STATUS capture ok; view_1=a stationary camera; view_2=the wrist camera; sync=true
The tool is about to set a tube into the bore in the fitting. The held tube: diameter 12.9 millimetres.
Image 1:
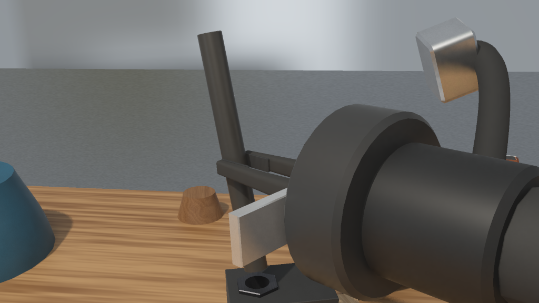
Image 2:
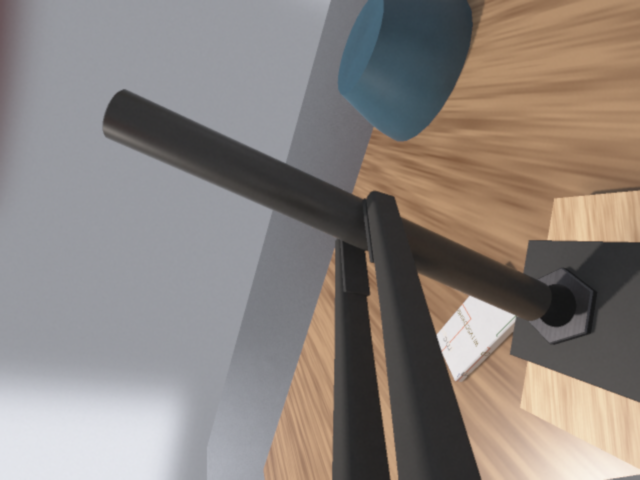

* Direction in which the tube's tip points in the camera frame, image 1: [0.18, 0.97, 0.16]
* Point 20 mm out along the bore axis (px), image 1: (255, 249)
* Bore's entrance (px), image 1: (257, 282)
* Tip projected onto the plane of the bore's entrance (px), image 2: (554, 305)
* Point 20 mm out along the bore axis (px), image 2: (507, 295)
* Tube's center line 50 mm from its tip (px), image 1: (238, 179)
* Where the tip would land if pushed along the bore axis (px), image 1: (256, 282)
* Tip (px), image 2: (533, 300)
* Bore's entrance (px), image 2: (555, 305)

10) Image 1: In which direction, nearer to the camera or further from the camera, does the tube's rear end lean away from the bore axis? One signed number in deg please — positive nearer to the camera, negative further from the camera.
-10

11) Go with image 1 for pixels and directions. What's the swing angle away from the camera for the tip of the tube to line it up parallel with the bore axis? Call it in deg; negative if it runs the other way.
10
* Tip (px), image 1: (256, 267)
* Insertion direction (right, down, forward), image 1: [0.03, 0.94, 0.33]

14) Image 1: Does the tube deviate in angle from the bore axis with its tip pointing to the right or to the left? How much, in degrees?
Right, 9°

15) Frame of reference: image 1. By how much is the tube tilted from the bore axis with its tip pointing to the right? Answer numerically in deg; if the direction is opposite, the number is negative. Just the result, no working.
9
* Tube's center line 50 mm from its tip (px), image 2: (393, 238)

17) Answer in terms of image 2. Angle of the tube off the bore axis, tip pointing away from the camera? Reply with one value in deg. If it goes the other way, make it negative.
-8

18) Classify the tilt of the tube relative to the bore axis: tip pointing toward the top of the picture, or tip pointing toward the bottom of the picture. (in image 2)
Down
